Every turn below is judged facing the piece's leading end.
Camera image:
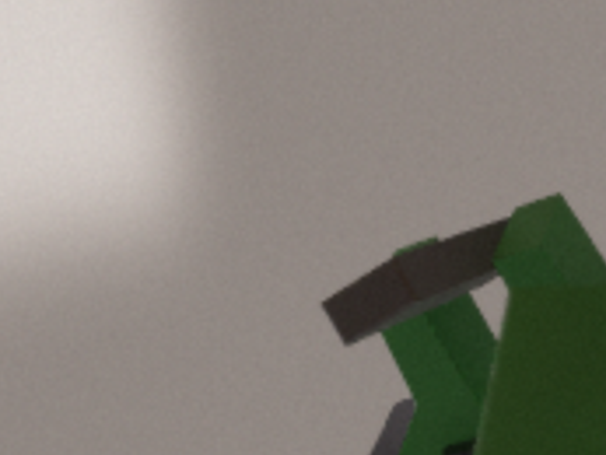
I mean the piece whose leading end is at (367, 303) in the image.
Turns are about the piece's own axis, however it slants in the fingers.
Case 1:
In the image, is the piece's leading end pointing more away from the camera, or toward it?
toward
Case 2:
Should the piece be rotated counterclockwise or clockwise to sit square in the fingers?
clockwise
